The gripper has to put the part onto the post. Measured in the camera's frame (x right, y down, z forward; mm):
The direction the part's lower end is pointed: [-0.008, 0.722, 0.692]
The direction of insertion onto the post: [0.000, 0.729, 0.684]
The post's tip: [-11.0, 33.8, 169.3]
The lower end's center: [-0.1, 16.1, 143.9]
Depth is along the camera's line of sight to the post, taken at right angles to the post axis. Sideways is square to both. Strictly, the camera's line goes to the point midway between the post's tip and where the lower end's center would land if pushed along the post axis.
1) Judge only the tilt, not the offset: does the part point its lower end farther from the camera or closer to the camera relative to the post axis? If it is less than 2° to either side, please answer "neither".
neither

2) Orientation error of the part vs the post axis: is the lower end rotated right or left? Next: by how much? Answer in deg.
0°

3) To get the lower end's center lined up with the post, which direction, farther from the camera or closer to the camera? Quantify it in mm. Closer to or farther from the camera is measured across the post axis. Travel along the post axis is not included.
farther, 7.1 mm

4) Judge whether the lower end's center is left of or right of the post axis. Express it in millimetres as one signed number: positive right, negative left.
10.5
